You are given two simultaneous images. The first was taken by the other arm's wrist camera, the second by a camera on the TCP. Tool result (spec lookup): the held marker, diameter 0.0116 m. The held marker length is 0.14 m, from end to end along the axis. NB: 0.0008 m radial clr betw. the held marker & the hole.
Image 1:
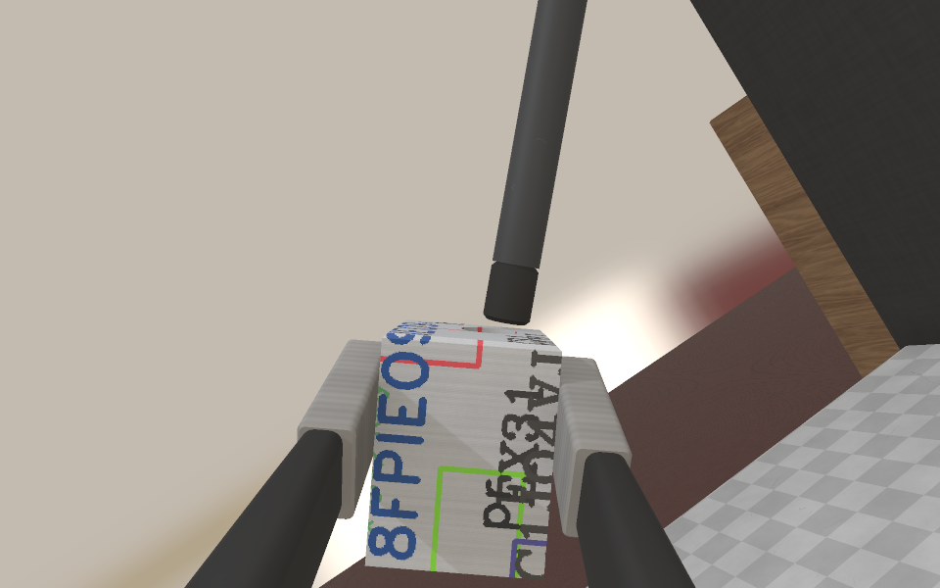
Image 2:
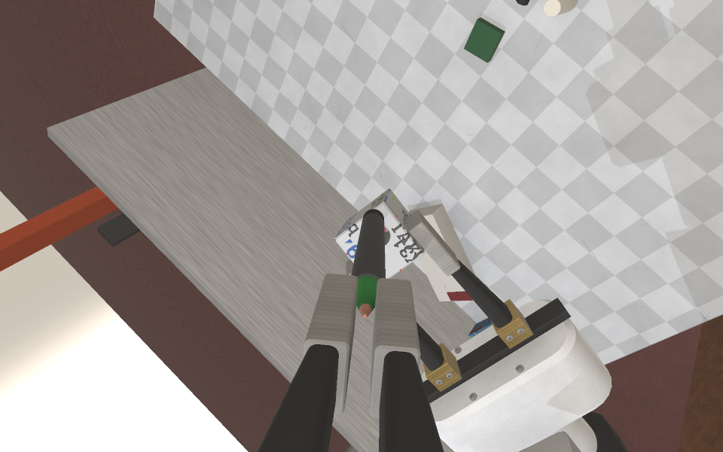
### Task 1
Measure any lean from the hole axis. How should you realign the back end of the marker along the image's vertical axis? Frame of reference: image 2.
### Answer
Tilt it down
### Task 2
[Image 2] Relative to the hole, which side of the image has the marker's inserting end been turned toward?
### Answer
Left
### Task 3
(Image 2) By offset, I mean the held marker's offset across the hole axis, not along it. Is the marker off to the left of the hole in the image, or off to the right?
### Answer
It's off to the left.
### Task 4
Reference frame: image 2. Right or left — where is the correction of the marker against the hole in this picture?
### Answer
Right
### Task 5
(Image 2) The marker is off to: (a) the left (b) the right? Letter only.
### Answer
a
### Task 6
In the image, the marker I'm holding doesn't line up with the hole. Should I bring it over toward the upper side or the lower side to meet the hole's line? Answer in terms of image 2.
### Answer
lower
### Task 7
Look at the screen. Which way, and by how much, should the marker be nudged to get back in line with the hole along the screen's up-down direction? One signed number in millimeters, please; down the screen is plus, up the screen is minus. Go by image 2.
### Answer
+9.6 mm
